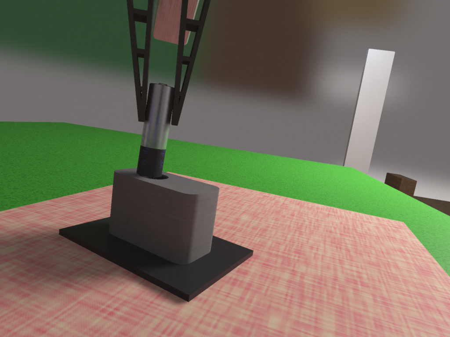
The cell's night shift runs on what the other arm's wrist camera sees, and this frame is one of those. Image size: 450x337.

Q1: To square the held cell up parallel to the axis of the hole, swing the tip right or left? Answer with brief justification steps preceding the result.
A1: Tip at [149, 174]
50 mm back along its center line: [159, 106]
If it were straight, that would be at [156, 106]
The difference has a component of 3.3 px right
At about 1.44 px/mm, that's 3.3 / 1.44 = 2.3 mm
Its tail end leans asin(2.3 / 50) = 3° that way, so its tip points left
So: Right
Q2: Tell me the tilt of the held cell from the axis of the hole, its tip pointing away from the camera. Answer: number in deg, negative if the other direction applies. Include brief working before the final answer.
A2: If it were straight, the held cell would be seen about 78° from end-on
It's seen about 78° from end-on
Its tail end leans 78 - 78 = 0°
So: 0
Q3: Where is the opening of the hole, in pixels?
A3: [154, 175]
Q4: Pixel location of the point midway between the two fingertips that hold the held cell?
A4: [158, 123]
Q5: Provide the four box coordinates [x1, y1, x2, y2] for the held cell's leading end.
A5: [136, 171, 161, 177]
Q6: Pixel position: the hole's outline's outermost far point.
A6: [154, 173]
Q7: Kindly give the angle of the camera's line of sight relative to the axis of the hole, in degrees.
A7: 78
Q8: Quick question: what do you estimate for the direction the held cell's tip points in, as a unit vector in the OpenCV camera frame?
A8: [-0.19, 0.97, 0.15]
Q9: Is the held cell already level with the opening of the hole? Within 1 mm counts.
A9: Yes
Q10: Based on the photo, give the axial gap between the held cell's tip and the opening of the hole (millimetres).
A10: 0.5
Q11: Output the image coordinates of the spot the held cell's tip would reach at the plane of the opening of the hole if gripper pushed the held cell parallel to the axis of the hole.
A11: [148, 175]
